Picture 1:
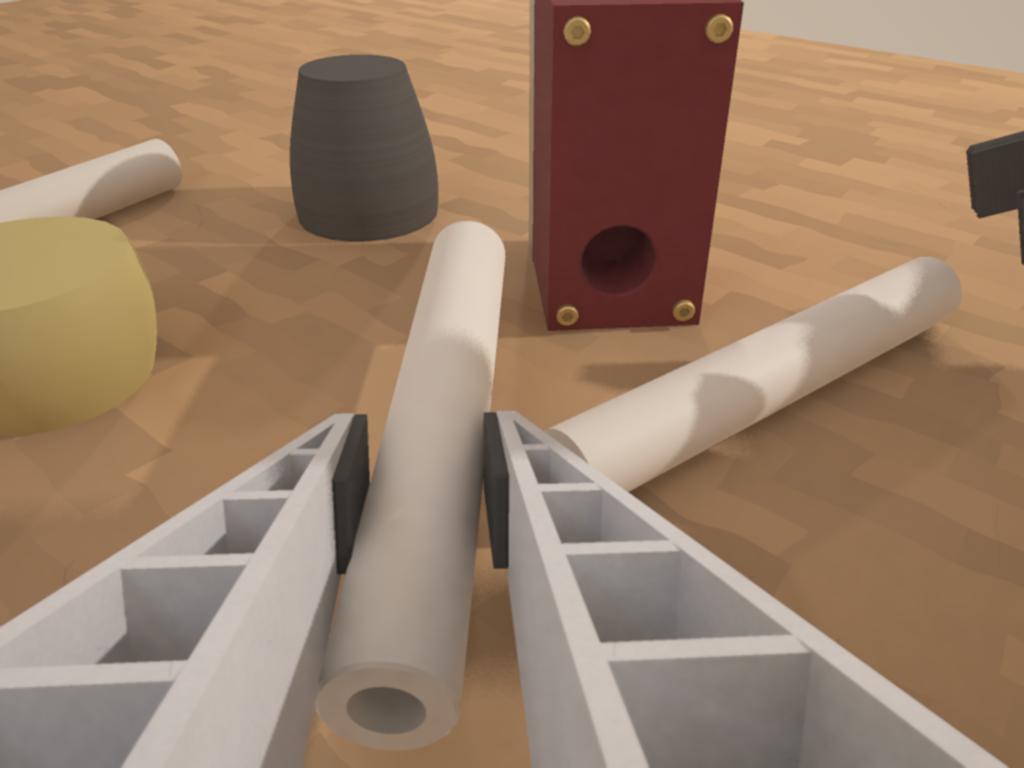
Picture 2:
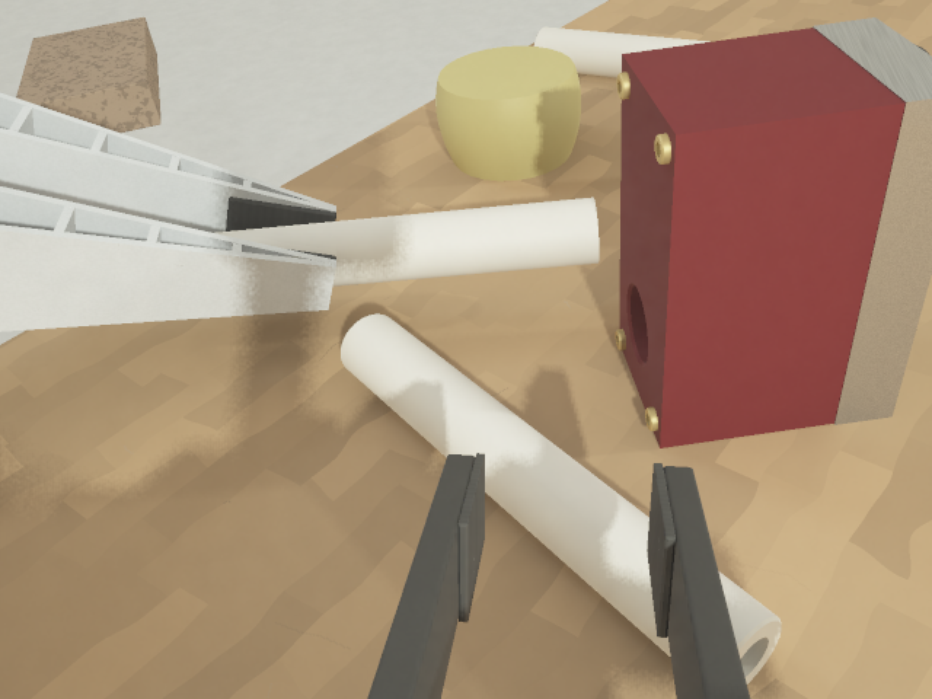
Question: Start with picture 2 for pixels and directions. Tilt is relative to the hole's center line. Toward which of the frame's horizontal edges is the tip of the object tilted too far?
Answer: Toward the bottom edge

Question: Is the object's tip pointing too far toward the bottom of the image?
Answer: Yes

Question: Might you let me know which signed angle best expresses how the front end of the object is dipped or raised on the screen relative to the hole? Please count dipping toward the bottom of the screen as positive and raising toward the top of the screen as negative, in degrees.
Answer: +3°

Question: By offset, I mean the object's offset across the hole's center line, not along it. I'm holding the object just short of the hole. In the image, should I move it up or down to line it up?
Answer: down

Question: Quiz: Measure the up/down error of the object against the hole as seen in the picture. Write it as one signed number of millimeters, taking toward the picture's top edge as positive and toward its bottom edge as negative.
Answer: +27.7 mm

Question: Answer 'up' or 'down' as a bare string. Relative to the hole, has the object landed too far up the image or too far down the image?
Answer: up

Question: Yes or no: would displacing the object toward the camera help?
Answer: Yes

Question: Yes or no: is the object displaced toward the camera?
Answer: No

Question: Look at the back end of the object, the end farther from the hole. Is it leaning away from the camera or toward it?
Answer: Away

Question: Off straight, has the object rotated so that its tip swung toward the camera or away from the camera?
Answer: Toward the camera

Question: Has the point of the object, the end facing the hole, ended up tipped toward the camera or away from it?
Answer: Toward the camera
